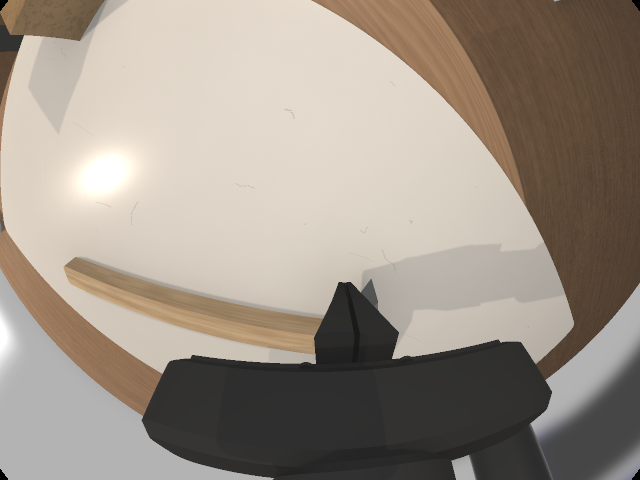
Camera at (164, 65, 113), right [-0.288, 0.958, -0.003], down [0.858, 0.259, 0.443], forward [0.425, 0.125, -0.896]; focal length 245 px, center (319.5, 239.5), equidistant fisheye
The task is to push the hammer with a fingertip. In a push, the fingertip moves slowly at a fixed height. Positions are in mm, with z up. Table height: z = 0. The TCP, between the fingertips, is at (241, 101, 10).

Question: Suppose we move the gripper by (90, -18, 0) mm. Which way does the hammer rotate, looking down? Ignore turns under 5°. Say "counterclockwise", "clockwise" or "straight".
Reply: counterclockwise

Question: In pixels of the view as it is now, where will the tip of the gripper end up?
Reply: (280, 374)

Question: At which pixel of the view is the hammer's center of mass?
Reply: (322, 342)

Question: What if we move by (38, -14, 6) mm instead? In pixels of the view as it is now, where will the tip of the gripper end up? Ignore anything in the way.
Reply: (300, 341)

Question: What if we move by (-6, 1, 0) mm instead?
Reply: (349, 288)

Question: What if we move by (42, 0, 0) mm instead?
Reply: (321, 342)

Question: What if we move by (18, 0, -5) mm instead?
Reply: (333, 312)

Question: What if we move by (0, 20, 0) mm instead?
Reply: (376, 302)
